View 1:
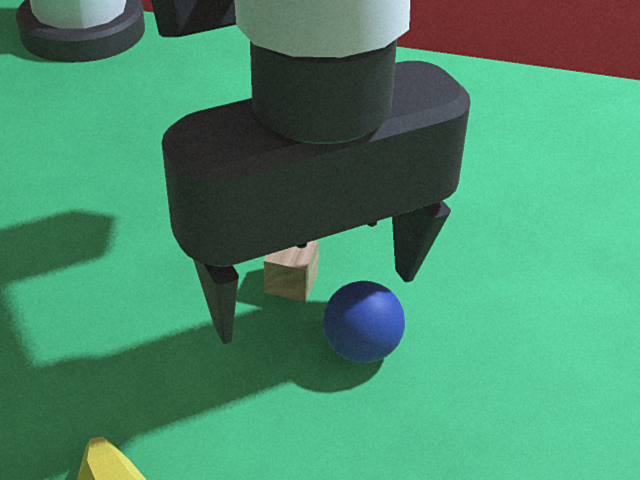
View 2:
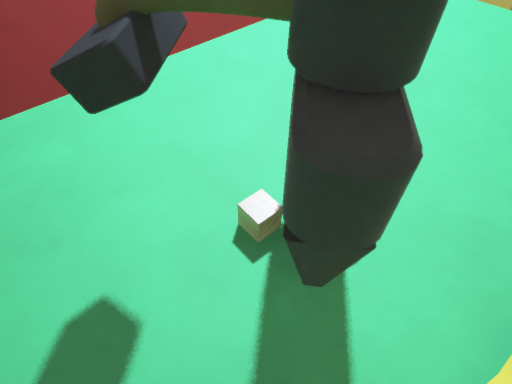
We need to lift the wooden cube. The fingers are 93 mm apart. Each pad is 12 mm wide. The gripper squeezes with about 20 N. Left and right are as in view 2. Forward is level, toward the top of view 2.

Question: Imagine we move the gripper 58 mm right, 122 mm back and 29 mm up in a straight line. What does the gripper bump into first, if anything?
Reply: The ball
